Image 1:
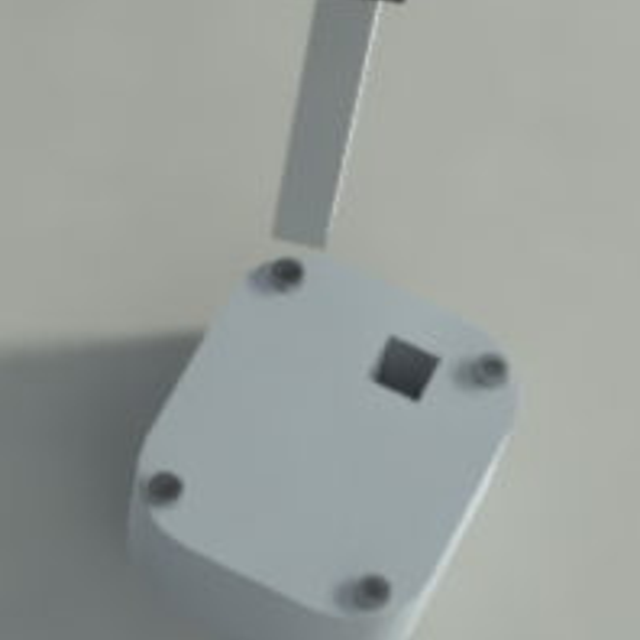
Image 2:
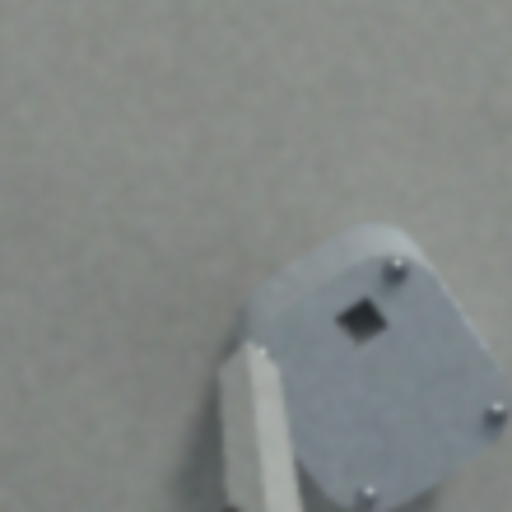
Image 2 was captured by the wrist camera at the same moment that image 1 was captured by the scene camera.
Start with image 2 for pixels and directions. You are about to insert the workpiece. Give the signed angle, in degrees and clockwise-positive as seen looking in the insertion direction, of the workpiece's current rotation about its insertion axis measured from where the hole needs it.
-13°

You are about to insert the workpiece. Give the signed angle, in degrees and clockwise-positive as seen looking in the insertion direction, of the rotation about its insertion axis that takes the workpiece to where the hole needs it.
+13°
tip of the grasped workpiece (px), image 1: [303, 221]
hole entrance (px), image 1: [404, 368]
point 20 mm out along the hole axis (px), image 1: [427, 294]
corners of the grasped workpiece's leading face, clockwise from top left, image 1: [283, 192], [336, 205], [324, 250], [270, 237]
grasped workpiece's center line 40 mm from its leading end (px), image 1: [338, 50]
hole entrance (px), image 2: [361, 322]
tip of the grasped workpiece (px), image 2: [248, 367]
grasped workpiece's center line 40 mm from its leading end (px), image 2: [261, 479]
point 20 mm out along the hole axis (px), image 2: [379, 366]
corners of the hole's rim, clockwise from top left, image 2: [333, 318], [367, 295], [390, 326], [355, 349]
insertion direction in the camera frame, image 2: [-0.11, -0.20, 0.97]
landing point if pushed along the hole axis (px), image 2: [245, 347]
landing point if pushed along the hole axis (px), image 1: [295, 255]
